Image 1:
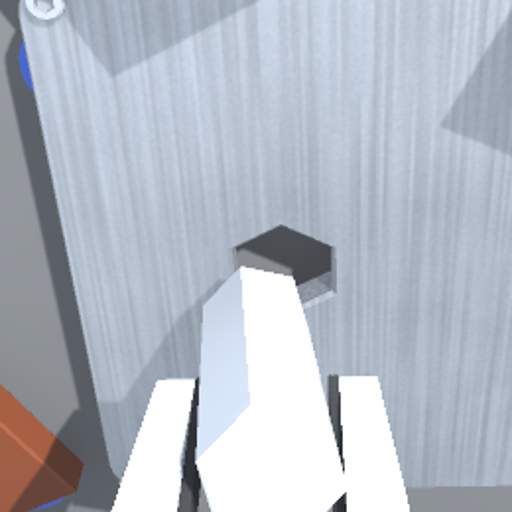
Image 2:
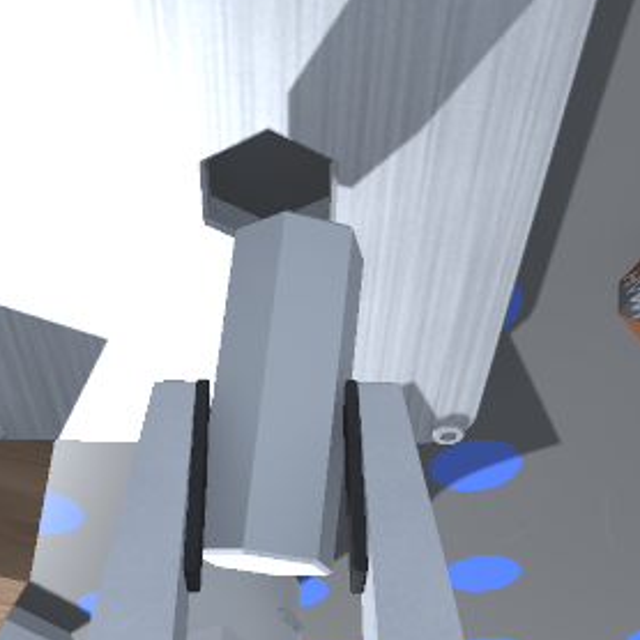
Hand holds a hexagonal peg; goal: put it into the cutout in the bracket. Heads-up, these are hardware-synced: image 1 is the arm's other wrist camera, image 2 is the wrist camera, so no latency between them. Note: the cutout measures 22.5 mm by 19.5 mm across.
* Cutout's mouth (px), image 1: [283, 272]
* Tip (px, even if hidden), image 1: [255, 314]
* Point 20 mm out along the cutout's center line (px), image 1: [281, 352]
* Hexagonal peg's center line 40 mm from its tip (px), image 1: [268, 439]
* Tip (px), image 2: [301, 241]
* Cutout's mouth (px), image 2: [269, 194]
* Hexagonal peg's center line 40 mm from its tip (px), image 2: [269, 503]
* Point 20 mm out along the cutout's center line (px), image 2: [267, 285]
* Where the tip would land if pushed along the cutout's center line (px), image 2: [300, 194]
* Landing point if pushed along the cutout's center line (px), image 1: [258, 273]
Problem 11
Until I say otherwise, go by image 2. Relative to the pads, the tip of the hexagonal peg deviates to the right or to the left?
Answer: Right
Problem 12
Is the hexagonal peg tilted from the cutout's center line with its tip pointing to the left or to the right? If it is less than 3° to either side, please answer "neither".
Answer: Right
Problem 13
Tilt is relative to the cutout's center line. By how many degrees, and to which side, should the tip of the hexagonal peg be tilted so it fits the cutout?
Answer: 6° to the left
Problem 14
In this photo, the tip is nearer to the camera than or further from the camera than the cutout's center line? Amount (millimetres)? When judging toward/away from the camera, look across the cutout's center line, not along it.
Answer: 0.0 mm
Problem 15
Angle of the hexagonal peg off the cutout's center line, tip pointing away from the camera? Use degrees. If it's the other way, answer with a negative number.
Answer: -21
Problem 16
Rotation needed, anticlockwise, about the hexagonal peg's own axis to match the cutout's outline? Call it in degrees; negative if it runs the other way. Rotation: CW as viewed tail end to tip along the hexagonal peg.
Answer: -13
